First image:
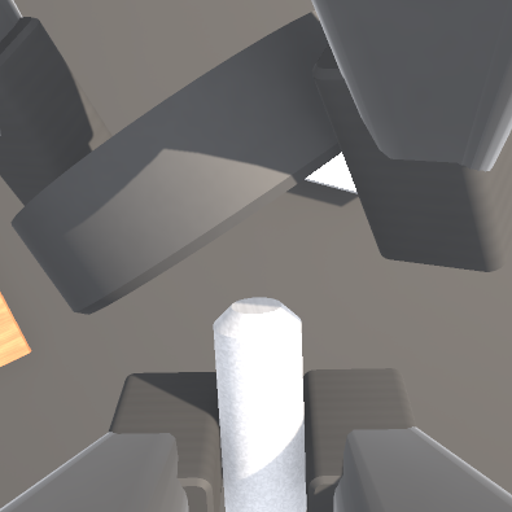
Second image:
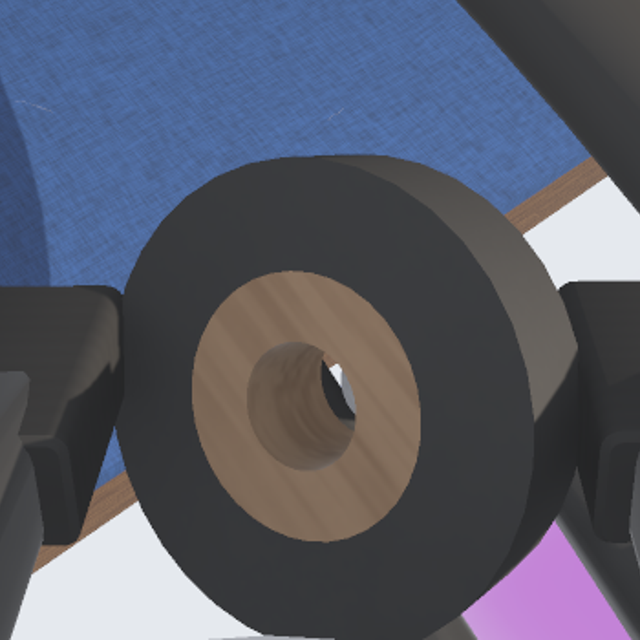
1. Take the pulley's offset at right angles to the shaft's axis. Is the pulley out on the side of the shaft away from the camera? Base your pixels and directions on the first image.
Yes
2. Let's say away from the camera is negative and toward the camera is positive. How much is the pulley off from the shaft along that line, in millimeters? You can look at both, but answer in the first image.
-0.9 mm
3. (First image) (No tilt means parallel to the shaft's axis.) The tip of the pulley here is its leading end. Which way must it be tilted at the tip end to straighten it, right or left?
left
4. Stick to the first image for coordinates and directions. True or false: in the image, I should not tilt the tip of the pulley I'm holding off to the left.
False
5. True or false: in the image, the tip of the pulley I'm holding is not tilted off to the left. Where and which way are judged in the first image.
True
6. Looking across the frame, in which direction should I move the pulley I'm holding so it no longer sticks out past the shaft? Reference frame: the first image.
To the right.
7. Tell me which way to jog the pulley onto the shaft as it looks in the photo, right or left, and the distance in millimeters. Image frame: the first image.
Right, 1.3 millimeters
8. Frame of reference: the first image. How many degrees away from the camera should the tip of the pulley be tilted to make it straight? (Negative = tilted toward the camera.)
9°
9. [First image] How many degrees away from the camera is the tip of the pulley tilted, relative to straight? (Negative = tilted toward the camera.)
-9°
